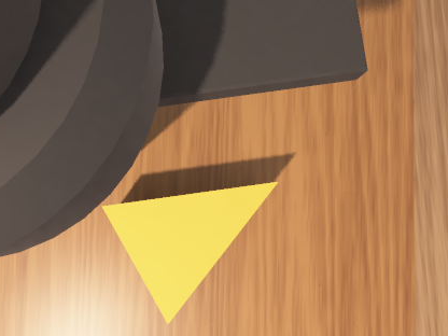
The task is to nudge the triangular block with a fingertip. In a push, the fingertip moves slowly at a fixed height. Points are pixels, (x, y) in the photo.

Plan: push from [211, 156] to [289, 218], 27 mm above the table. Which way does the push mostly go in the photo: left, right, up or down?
right

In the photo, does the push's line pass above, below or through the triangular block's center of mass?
Above it

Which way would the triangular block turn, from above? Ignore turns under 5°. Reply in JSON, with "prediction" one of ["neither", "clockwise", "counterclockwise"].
{"prediction": "clockwise"}
